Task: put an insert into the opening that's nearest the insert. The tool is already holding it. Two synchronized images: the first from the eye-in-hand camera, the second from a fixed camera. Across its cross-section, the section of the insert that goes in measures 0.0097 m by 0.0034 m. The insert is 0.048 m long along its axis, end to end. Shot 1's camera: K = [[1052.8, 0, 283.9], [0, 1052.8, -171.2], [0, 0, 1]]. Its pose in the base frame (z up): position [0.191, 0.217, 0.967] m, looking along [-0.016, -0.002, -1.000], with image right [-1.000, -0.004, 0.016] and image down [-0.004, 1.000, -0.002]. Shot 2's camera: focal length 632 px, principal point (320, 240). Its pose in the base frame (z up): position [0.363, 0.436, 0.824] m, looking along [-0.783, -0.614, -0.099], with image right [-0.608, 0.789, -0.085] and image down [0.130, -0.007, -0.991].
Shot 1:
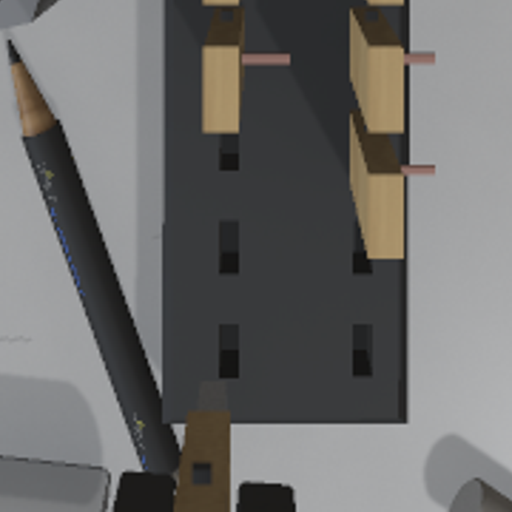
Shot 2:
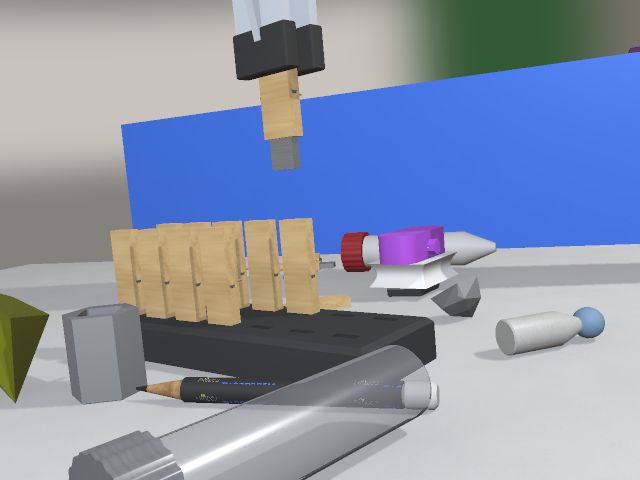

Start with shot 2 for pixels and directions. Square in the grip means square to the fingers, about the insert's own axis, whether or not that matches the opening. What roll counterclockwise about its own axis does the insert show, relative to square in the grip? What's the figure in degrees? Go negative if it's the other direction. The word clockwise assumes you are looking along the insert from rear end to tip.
+5
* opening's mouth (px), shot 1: (229, 247)
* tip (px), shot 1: (213, 415)
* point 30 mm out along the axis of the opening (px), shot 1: (222, 322)
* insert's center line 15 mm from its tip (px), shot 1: (206, 485)
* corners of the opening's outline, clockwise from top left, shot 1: (219, 221), (239, 221), (238, 274), (219, 274)
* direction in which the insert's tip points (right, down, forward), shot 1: [-0.01, 0.00, 1.00]
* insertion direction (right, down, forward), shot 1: [-0.02, 0.00, 1.00]
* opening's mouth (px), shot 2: (301, 331)
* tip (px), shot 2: (286, 169)
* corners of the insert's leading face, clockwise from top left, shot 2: (273, 170), (293, 168), (300, 168), (279, 170)
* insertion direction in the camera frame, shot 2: [0.09, 0.99, 0.10]
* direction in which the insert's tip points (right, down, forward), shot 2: [0.09, 0.99, 0.10]
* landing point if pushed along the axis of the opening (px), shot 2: (301, 331)
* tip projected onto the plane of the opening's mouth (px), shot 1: (229, 247)
